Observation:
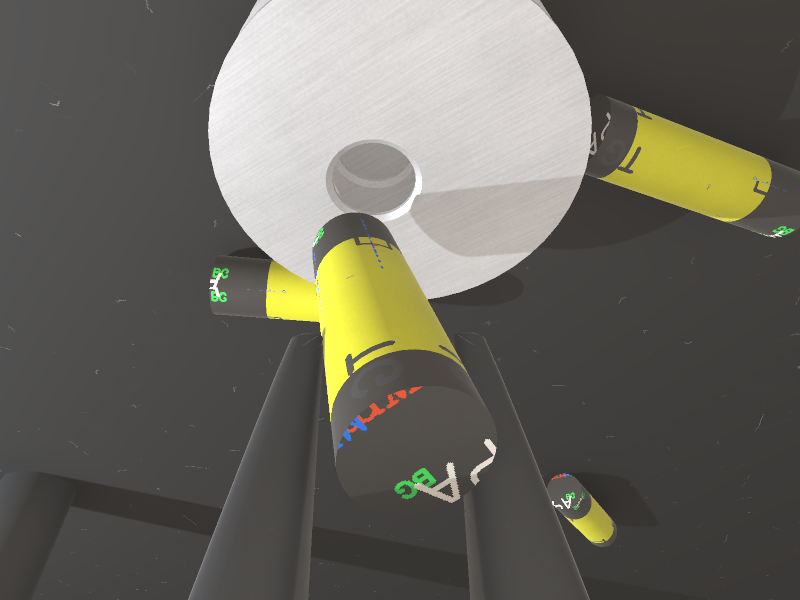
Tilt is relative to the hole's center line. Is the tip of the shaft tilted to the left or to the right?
The tip is tilted to the left.
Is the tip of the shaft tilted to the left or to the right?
The tip is tilted to the left.
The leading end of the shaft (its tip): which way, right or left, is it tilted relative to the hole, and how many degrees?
Left, 8.1°
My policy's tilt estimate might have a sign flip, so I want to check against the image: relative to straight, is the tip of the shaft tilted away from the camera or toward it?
The tip is tilted away from the camera.
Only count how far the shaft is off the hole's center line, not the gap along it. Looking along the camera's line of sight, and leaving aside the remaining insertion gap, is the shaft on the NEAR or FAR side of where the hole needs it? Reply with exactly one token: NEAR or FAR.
FAR
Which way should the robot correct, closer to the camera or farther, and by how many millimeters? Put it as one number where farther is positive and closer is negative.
-14 mm
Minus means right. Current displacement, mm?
5 mm
